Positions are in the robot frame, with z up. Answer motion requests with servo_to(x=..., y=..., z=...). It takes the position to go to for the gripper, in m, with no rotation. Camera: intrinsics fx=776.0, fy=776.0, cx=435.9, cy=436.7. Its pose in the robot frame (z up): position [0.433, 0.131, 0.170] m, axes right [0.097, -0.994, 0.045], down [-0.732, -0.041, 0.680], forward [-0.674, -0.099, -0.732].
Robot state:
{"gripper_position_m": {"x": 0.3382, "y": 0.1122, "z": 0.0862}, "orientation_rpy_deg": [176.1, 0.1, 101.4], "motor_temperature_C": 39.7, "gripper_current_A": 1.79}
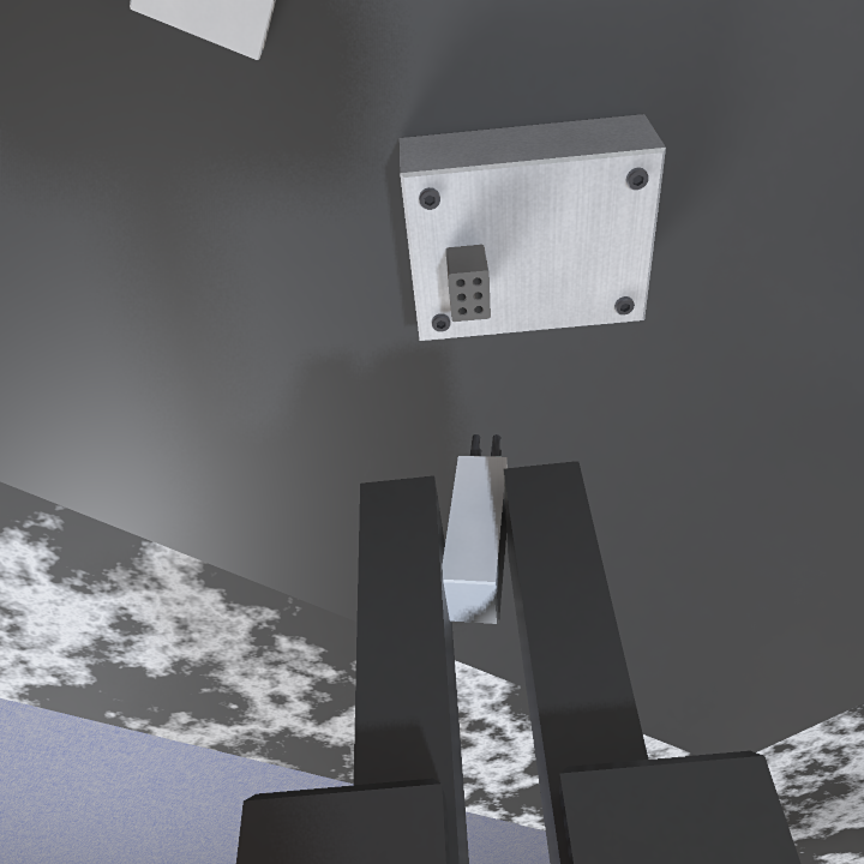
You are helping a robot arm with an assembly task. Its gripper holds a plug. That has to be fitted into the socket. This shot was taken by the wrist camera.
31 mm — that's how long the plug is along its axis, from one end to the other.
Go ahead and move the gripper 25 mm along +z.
servo_to(x=0.3382, y=0.1122, z=0.1112)
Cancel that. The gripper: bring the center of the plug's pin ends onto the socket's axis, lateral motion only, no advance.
servo_to(x=0.3423, y=0.1125, z=0.0862)
